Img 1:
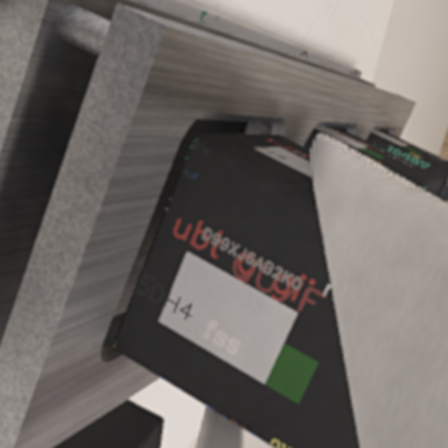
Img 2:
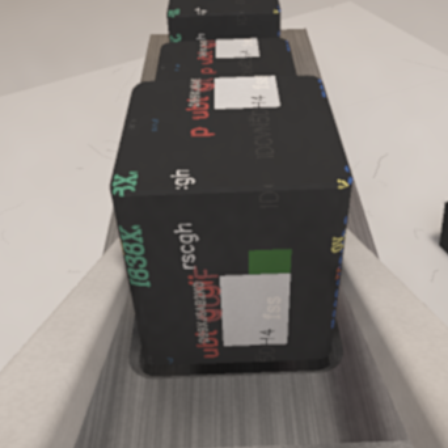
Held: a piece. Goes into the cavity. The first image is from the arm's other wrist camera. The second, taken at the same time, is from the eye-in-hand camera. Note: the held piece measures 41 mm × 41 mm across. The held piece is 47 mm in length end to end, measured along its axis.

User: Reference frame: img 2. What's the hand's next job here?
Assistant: It's lined up and straight, so guide it straight in.
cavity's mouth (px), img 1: (203, 230)
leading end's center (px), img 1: (203, 232)
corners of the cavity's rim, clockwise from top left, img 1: (193, 123), (284, 127), (209, 303), (102, 358)
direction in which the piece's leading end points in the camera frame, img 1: [-0.85, -0.45, 0.25]
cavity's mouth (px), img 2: (233, 294)
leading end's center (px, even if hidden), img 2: (235, 293)
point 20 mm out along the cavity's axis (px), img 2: (231, 231)
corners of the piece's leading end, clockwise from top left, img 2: (159, 242), (307, 236), (330, 358), (145, 365)
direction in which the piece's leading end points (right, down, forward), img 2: [0.03, 0.77, 0.64]
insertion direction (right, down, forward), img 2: [0.03, 0.77, 0.64]
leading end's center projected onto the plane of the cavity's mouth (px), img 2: (235, 294)
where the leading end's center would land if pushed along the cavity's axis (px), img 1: (202, 232)
